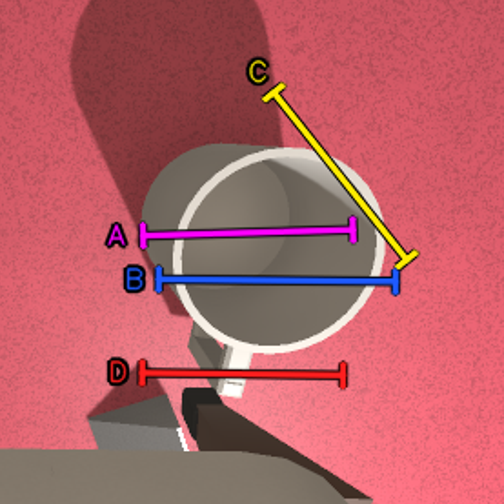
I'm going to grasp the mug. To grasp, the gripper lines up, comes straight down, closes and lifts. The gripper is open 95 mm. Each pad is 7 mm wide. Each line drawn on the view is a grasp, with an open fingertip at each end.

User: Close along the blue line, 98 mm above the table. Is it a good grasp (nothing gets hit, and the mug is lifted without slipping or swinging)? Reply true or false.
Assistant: false
